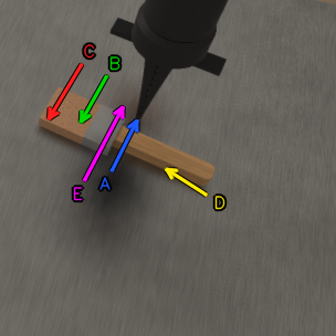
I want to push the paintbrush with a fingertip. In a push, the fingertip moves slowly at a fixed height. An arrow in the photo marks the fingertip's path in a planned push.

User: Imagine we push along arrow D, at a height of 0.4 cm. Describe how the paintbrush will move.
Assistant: It slides along with almost no turn.
